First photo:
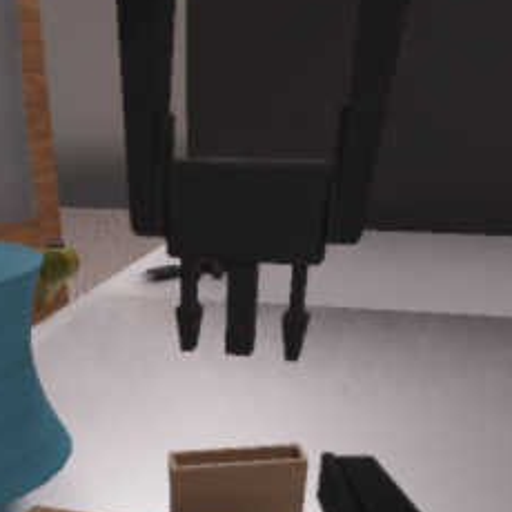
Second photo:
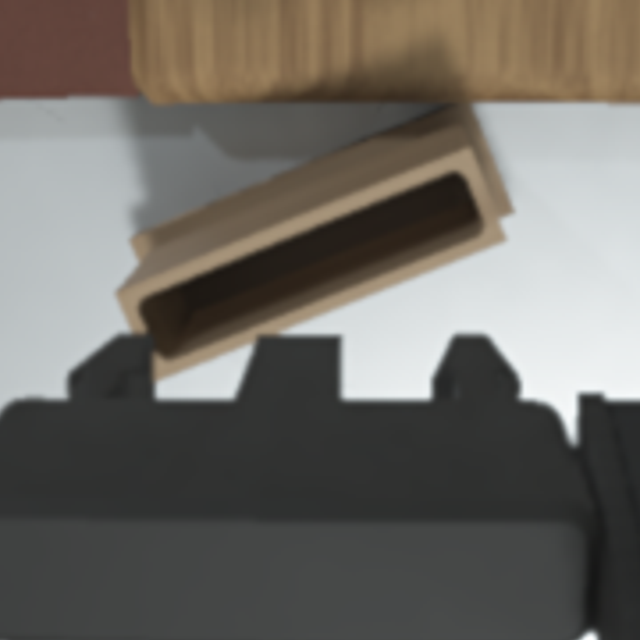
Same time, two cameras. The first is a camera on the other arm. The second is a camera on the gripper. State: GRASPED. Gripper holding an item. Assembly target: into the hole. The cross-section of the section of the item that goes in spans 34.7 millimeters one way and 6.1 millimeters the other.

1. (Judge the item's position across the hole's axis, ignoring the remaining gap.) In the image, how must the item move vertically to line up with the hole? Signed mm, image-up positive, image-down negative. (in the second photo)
+3 mm
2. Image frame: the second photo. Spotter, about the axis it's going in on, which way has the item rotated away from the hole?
Clockwise
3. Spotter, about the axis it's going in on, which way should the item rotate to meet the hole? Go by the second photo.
Counterclockwise
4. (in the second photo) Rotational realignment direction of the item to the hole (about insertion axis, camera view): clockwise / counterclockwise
counterclockwise
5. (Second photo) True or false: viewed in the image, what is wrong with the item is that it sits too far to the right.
True
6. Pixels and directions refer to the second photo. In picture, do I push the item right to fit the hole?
No
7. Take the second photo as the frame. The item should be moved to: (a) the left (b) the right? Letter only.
a
